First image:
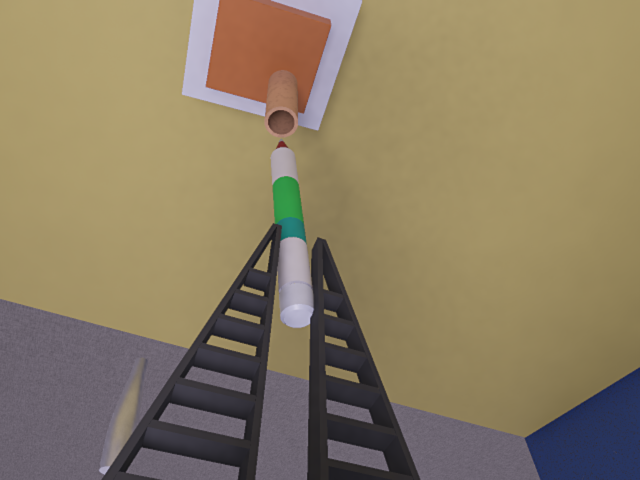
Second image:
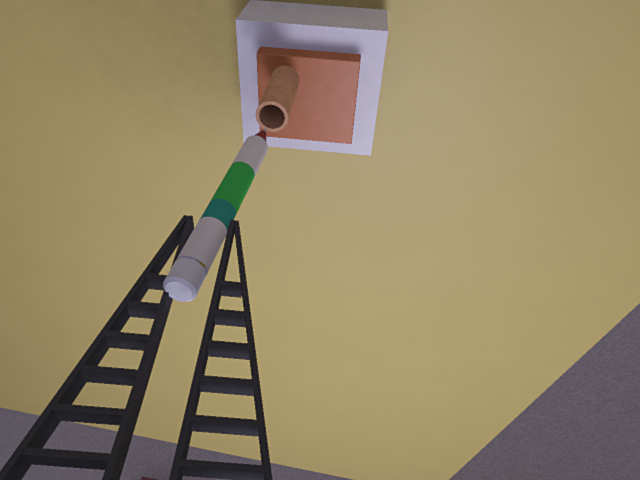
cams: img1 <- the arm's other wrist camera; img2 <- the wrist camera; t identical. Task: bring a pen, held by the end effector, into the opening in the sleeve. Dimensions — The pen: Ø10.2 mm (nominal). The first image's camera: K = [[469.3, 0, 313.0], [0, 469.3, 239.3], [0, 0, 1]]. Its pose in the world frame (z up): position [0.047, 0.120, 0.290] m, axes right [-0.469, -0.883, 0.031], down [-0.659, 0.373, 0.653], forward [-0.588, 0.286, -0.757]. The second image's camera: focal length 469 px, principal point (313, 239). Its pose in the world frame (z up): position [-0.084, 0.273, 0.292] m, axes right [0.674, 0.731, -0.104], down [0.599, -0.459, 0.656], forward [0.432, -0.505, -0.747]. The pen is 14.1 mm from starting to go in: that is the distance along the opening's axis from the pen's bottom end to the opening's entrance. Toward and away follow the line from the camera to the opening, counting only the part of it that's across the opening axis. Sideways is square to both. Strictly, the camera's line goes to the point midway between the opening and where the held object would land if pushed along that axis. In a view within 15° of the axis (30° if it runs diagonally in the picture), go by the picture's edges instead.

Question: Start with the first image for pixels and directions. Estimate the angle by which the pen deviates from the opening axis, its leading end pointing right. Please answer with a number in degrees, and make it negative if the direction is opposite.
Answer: -4
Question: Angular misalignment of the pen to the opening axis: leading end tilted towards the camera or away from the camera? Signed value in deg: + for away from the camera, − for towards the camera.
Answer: -1
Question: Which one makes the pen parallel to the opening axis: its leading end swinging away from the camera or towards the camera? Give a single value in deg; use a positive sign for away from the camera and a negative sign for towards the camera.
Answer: 1
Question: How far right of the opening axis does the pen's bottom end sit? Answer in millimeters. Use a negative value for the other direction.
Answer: 0.3
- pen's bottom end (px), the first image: (281, 139)
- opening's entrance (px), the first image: (281, 122)
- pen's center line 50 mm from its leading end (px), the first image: (288, 210)
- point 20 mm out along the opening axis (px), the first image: (280, 144)
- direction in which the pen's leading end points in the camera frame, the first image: [-0.10, -0.67, 0.74]
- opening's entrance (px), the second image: (271, 116)
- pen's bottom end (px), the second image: (265, 129)
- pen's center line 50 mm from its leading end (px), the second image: (230, 194)
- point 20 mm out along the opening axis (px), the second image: (264, 138)
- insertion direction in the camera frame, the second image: [0.10, -0.66, 0.75]
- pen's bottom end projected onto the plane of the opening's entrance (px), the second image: (270, 114)
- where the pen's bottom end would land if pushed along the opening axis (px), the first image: (281, 124)
